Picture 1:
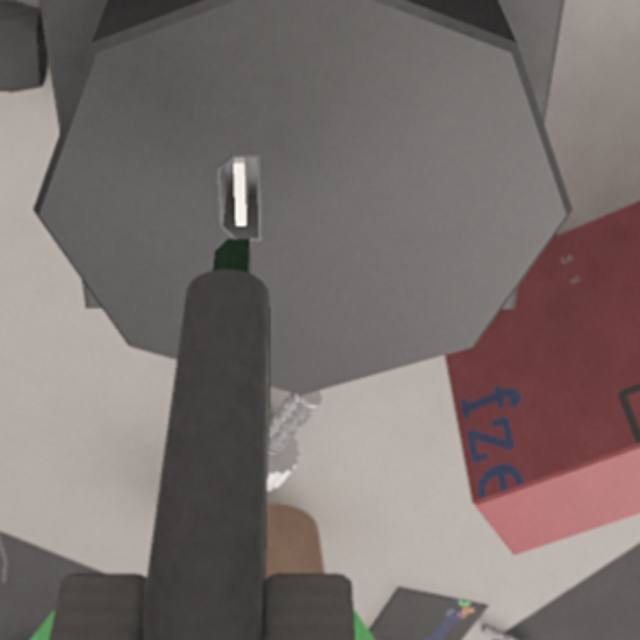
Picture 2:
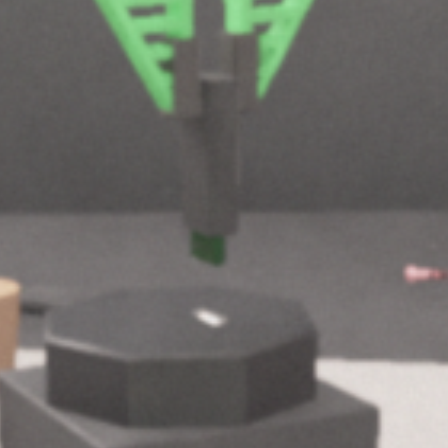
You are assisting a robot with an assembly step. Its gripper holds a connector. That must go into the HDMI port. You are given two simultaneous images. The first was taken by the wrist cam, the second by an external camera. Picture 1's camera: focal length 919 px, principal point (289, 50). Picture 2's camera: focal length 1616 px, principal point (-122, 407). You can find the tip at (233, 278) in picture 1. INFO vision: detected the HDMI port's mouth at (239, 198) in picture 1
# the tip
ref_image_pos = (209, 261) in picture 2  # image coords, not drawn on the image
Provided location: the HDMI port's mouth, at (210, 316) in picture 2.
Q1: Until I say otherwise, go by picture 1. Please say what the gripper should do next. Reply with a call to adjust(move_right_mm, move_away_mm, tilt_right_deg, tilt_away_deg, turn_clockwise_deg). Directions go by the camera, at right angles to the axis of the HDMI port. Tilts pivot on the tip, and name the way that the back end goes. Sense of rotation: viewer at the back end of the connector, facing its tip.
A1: adjust(0.0, -0.3, 0, 0, 0)
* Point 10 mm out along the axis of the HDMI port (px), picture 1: (236, 245)
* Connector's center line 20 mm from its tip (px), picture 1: (223, 406)
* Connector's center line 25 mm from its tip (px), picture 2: (210, 172)
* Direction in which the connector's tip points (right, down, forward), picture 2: [0.06, 0.95, 0.30]
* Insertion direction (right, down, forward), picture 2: [0.06, 0.95, 0.30]
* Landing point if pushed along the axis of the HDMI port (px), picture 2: (209, 315)
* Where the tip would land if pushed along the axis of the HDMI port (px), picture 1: (239, 200)
